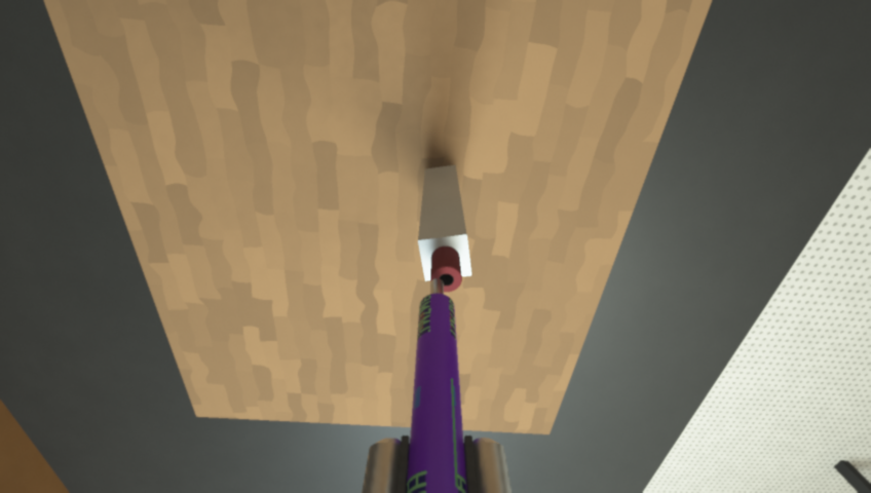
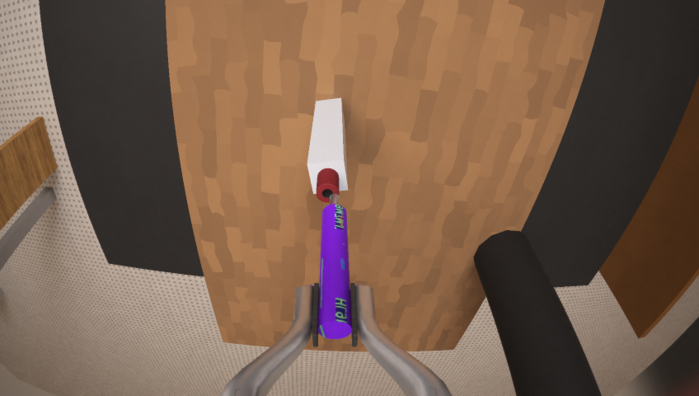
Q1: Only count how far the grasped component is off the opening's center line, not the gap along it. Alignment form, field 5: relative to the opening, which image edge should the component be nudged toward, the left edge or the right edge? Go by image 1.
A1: Right edge
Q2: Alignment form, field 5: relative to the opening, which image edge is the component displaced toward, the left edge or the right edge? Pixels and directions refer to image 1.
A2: Left edge
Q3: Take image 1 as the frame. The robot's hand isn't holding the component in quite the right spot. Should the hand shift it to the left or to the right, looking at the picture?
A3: It should shift it to the right.
